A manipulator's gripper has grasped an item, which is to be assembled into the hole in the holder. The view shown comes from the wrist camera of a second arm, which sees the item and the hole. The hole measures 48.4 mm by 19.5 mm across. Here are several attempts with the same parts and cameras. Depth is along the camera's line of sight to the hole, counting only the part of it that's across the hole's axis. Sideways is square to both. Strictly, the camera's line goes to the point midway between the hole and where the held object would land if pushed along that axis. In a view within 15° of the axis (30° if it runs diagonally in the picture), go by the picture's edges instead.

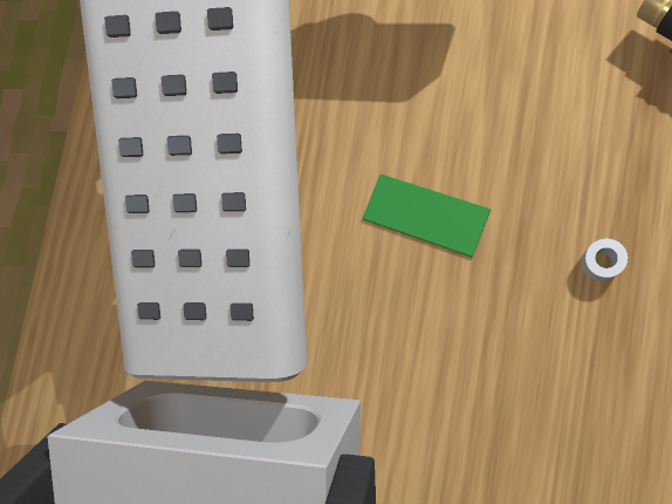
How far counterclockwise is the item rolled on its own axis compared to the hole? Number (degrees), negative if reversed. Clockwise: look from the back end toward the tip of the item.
2

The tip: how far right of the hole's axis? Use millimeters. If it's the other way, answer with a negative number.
-0.1

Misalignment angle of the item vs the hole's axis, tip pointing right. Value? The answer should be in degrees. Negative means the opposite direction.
2

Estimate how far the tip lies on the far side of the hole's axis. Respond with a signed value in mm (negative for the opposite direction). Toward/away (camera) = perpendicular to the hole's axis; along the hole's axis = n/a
3.7
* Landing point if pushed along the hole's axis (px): [218, 409]
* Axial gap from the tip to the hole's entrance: 10.0 mm

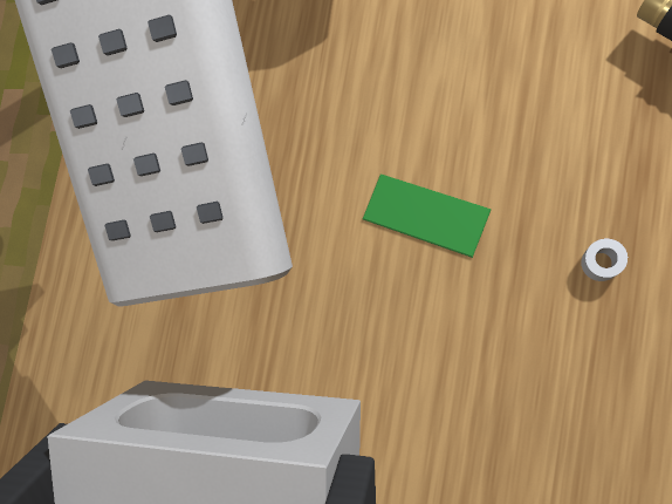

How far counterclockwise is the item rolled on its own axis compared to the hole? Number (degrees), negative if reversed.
0

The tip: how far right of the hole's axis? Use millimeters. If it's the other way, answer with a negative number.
-2.7

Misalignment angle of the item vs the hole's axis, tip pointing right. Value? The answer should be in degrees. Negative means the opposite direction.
12

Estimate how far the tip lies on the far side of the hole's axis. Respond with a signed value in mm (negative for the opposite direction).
3.3
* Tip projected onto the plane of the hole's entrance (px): [207, 411]
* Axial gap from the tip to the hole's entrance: 30.8 mm

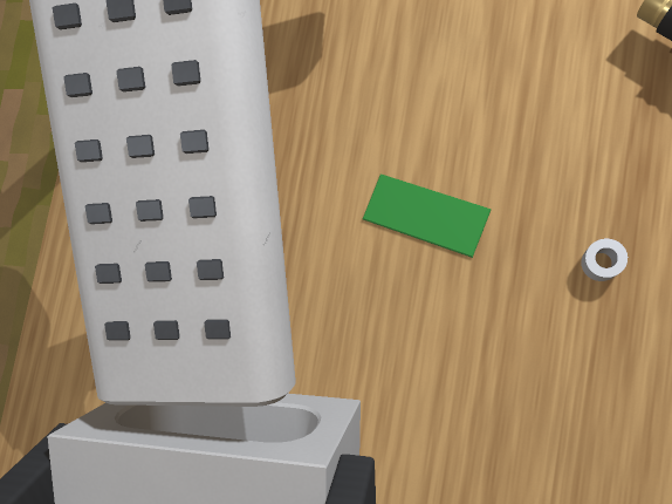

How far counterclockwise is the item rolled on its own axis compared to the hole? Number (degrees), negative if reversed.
0

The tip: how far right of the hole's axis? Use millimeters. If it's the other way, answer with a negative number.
-4.5

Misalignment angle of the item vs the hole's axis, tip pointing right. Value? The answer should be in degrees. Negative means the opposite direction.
4

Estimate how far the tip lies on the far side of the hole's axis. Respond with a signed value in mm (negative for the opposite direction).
-7.2
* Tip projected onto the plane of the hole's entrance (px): [199, 430]
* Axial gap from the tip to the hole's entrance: 8.8 mm

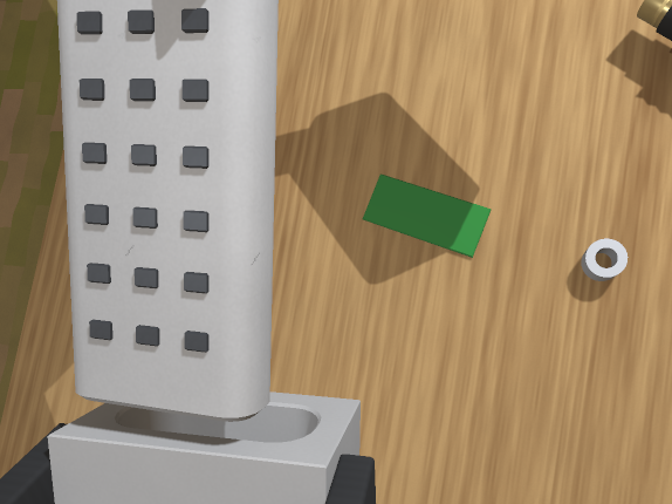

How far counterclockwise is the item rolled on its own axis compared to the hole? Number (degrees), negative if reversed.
-3

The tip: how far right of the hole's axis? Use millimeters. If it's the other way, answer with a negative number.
-10.0

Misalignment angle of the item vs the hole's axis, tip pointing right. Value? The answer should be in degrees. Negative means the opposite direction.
-2

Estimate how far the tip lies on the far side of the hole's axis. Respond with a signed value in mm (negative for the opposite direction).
-4.2
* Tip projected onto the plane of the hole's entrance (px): [174, 428]
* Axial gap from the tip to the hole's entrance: 6.9 mm

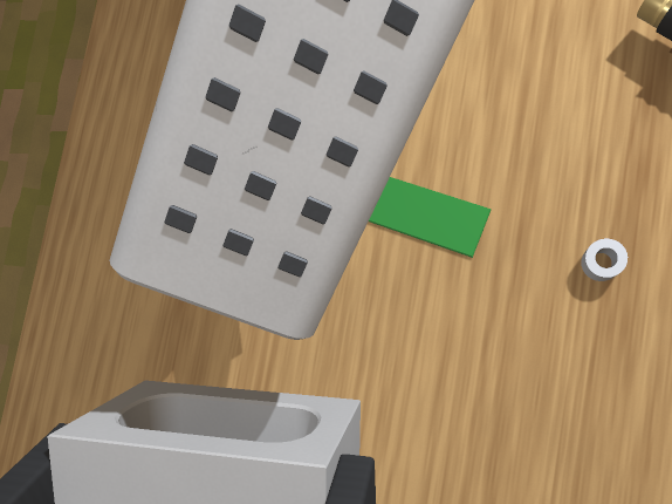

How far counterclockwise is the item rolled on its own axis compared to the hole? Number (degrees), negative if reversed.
18

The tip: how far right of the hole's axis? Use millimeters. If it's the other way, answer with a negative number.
0.7

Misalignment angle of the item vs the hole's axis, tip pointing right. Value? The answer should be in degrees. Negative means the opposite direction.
-20

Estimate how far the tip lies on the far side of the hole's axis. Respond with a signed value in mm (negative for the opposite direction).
-7.6
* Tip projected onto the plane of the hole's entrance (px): [222, 428]
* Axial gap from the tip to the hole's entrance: 30.6 mm

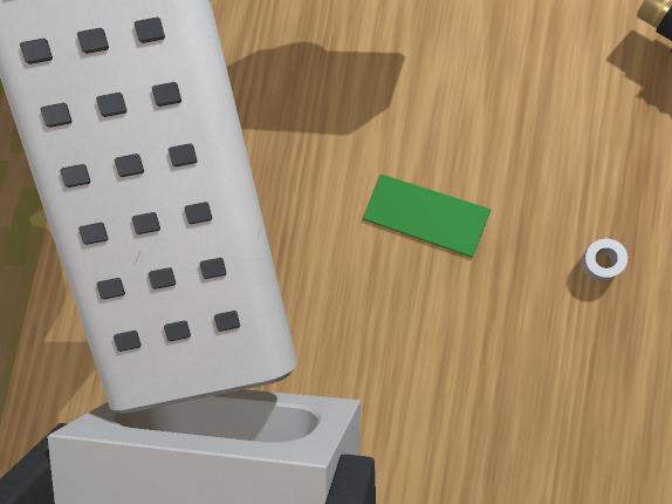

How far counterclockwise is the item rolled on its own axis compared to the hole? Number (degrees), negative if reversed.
13

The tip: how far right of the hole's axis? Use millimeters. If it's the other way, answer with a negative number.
-2.4

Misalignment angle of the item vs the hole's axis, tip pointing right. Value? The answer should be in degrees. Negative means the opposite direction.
12

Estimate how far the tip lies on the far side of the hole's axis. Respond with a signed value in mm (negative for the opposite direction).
1.8
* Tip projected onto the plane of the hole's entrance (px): [208, 413]
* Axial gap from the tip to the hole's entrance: 6.7 mm

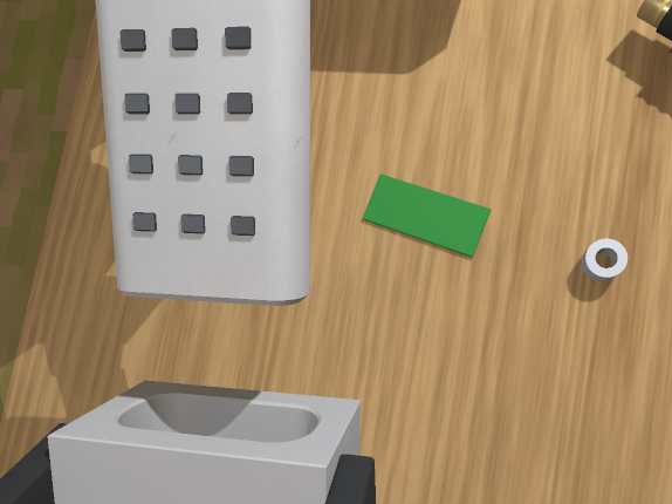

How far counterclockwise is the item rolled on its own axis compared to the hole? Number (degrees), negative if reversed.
0

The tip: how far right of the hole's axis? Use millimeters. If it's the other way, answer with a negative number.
0.0

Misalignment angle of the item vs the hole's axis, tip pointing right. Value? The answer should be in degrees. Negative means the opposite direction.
0

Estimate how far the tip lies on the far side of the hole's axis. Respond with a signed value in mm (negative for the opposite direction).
0.0
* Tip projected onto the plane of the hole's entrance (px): [219, 415]
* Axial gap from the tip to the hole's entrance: 29.8 mm

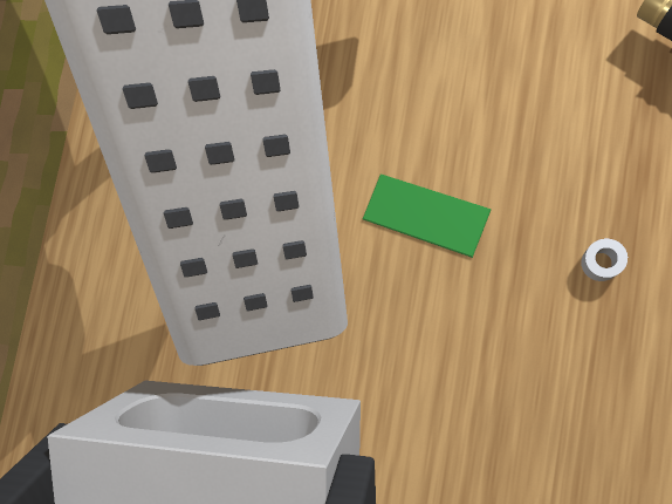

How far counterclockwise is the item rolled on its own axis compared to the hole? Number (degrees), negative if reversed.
24

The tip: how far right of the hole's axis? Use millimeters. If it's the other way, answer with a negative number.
12.1

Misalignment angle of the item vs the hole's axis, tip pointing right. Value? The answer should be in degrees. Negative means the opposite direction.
10

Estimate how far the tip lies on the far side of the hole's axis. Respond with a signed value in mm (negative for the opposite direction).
13.2
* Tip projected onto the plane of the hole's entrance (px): [267, 391]
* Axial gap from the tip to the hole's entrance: 15.4 mm
